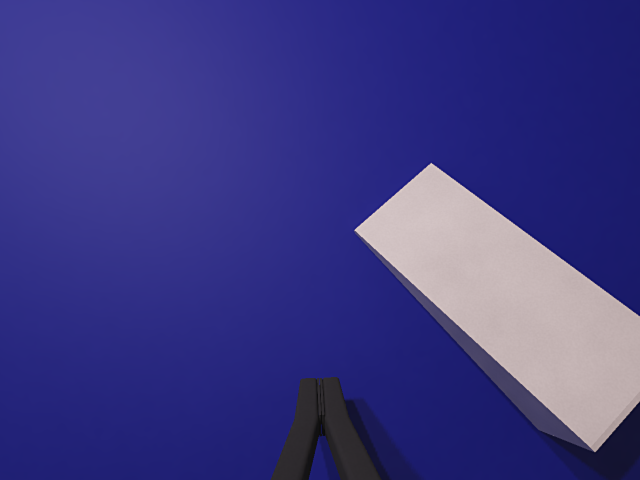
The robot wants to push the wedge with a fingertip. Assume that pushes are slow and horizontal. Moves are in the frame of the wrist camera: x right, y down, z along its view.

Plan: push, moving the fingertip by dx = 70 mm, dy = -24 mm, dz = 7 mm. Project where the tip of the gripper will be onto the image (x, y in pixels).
(490, 323)

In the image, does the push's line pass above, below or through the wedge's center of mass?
Through it

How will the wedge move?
It slides along with almost no turn.

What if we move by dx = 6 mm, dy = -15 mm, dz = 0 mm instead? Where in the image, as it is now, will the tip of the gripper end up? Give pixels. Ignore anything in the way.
(334, 349)

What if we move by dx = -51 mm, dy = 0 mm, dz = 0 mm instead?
(189, 388)

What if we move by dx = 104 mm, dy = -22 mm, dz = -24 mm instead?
(628, 348)
